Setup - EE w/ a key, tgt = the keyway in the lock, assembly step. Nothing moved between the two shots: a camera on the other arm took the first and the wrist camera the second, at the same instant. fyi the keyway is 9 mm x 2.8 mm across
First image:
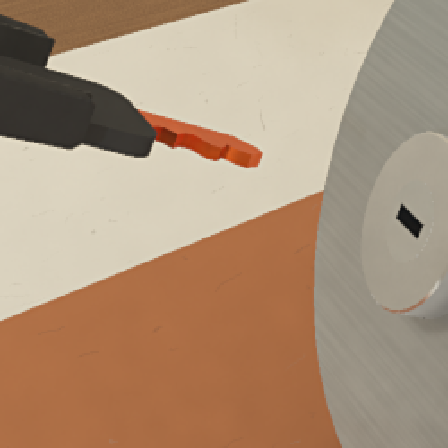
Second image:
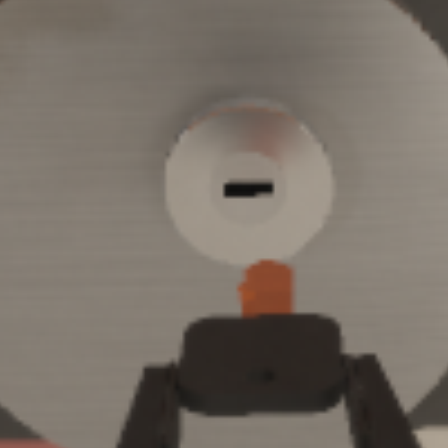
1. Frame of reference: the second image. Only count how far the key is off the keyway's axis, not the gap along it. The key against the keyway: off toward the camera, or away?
away
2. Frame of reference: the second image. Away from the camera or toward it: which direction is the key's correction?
Toward the camera.
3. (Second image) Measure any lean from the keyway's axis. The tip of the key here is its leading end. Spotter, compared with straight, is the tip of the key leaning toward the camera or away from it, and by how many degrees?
Toward the camera, 1.5°
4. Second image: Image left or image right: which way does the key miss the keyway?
Image right
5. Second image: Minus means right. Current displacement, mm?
-4 mm
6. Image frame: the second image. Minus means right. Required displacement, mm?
4 mm
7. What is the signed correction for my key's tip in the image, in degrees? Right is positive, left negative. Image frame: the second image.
-1.6°
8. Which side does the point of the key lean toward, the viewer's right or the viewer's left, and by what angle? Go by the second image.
The viewer's right, 1.6°
